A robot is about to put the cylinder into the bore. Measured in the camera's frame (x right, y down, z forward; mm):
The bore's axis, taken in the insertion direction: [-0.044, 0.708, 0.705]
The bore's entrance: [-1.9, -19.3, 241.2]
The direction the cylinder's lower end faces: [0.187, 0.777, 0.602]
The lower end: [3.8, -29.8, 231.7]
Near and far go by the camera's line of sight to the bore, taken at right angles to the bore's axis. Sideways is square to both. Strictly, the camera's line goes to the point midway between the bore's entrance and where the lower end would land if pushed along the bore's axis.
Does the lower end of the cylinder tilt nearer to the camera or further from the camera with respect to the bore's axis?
nearer
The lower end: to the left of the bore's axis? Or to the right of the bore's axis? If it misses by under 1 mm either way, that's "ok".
right
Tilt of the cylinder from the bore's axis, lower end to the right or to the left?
right
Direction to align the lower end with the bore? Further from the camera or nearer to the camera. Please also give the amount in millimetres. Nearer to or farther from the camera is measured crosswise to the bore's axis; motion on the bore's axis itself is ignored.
0.9 mm nearer
